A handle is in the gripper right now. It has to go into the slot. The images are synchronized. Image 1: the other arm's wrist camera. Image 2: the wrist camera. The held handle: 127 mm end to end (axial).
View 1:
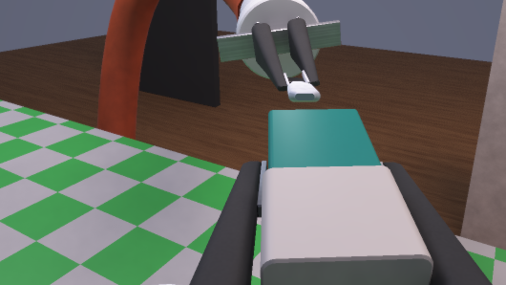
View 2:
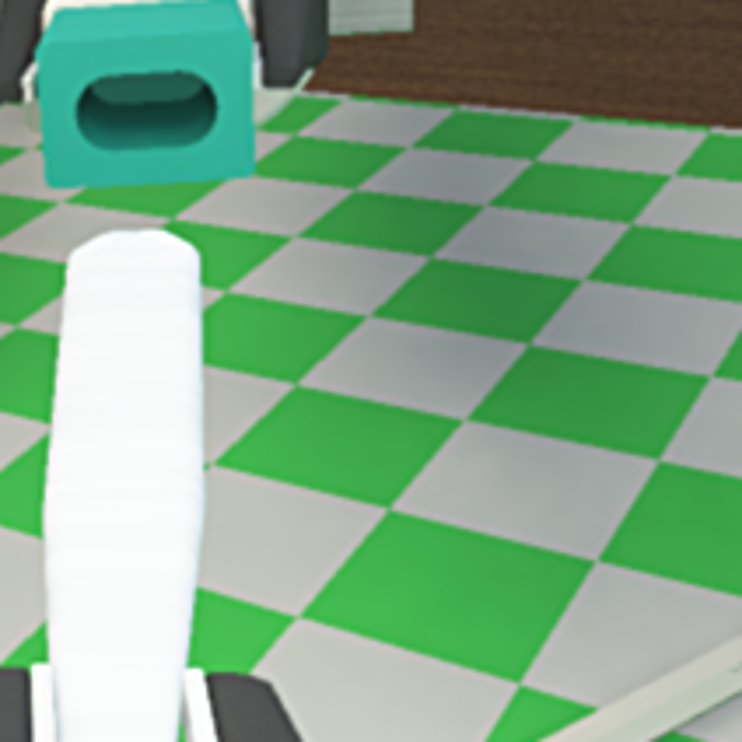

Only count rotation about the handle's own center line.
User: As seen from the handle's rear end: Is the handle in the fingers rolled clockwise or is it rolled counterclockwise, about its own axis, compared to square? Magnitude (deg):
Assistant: 8.5° counterclockwise

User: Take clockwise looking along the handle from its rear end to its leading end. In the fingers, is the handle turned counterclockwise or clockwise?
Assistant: counterclockwise

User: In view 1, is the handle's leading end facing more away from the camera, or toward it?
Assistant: toward

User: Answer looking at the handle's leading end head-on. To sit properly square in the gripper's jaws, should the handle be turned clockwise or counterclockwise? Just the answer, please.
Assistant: counterclockwise
